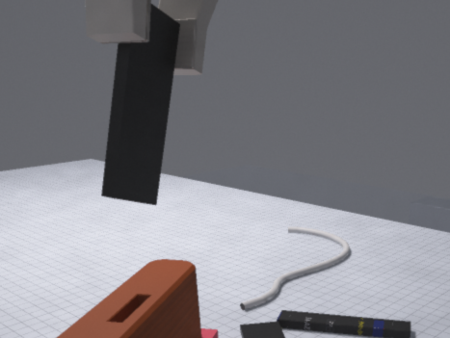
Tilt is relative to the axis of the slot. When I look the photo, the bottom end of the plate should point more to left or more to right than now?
right
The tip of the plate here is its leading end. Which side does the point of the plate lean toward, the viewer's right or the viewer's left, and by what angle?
The viewer's left, 15°
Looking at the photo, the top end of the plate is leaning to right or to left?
right
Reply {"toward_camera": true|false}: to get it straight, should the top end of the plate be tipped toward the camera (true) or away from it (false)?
{"toward_camera": true}
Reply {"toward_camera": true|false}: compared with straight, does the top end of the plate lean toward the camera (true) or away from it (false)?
{"toward_camera": false}
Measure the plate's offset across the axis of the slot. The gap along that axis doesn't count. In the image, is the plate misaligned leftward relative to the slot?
No
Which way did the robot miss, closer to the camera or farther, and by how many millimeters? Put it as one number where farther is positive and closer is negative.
+18 mm
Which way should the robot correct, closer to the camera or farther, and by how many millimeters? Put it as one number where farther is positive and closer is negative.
-18 mm
